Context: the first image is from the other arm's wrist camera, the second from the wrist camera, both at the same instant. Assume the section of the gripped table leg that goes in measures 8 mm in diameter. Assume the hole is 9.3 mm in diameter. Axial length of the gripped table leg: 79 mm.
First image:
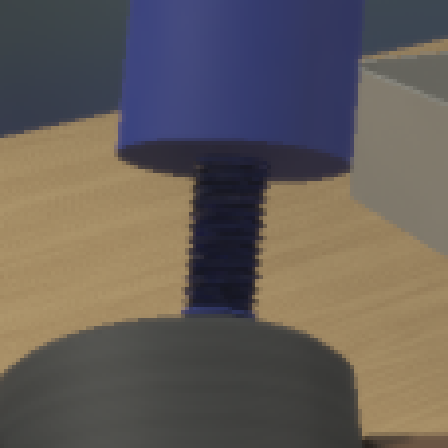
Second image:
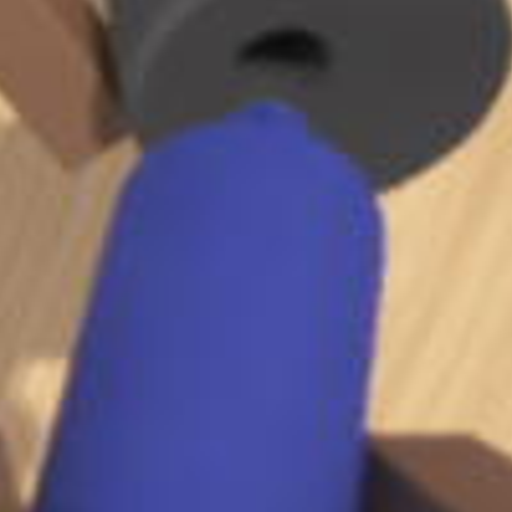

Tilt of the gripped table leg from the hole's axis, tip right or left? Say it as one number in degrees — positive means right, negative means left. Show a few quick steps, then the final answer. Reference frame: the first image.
Tip at (218, 318)
20 mm back along its center line: (235, 120)
If it were straight, that would be at (206, 144)
The difference has a component of 29.7 px right
At about 9.9 px/mm, that's 29.7 / 9.9 = 3.0 mm
Its tail end leans asin(3.0 / 20) = 9° that way, so its tip points left
Answer: -9
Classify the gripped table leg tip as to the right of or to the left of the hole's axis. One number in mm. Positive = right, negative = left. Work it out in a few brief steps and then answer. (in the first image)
Tip at (218, 318), hole at (187, 364)
Gap along the axis ≈ 5.6 mm
Pushed straight in, it lands at (222, 369)
Its miss has a component of 35.0 px right
Scale that way ≈ 10.28 px/mm
Offset = 35.0 / 10.28 = 3.4 mm
Answer: 3.4
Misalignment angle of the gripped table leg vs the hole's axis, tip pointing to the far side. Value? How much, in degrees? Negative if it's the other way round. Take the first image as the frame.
19
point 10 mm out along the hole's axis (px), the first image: (181, 273)
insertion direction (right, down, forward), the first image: [0.00, 0.93, -0.37]
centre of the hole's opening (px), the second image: (281, 66)
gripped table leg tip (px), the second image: (267, 138)
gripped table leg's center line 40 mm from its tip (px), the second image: (209, 423)
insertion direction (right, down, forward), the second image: [-0.06, -0.78, 0.63]
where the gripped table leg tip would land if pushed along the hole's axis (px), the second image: (256, 95)
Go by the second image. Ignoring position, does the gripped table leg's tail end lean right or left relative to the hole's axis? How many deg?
left, 13 degrees
